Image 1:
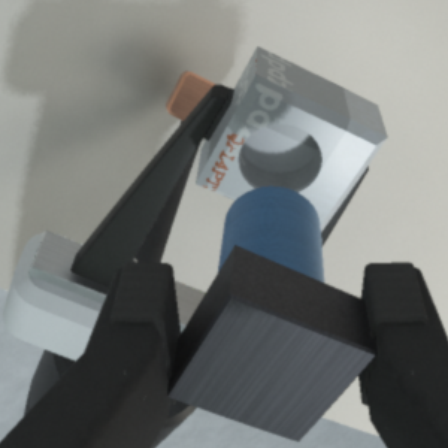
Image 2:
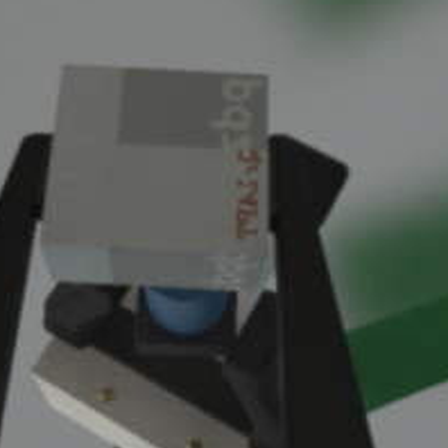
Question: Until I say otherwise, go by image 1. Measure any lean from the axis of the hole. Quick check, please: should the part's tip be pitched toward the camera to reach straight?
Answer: Yes

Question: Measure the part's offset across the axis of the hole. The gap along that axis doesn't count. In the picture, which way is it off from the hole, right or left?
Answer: left

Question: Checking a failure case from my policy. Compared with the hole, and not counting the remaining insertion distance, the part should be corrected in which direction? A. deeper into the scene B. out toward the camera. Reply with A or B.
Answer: A
